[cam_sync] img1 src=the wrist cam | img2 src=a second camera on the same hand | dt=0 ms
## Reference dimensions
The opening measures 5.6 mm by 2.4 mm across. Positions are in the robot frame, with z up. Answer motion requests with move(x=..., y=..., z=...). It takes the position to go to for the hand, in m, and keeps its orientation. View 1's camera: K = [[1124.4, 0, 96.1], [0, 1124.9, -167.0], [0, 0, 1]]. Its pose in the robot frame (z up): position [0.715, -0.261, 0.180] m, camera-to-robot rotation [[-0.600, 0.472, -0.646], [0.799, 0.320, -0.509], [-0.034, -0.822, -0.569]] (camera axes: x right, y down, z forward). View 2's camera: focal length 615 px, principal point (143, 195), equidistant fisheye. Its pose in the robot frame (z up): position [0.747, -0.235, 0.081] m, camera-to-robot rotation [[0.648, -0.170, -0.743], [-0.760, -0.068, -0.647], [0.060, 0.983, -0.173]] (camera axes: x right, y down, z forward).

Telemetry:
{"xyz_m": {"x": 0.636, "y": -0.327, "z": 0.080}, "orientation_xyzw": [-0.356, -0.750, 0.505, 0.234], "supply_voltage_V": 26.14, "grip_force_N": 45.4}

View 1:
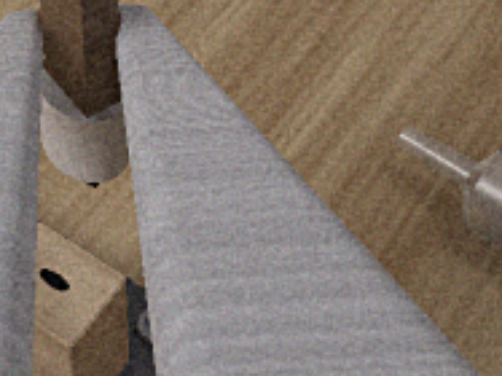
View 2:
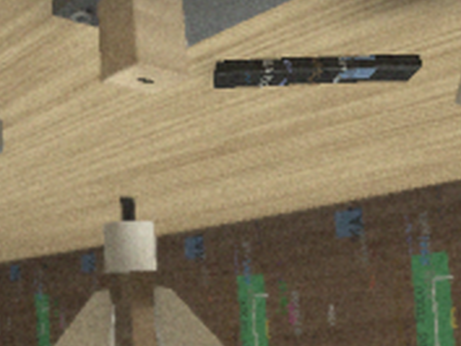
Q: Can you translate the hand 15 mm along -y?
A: move(x=0.636, y=-0.342, z=0.080)
